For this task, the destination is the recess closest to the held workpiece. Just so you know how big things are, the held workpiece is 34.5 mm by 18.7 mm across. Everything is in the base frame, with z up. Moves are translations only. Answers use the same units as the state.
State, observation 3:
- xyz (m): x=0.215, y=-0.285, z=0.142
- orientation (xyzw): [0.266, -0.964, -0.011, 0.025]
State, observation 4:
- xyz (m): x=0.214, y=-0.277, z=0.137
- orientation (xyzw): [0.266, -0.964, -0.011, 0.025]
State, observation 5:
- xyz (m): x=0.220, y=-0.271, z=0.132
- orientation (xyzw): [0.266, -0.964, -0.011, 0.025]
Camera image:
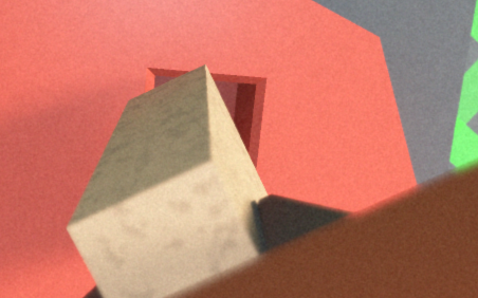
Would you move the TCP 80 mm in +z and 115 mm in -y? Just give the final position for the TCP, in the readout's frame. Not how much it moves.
x=0.220, y=-0.386, z=0.212
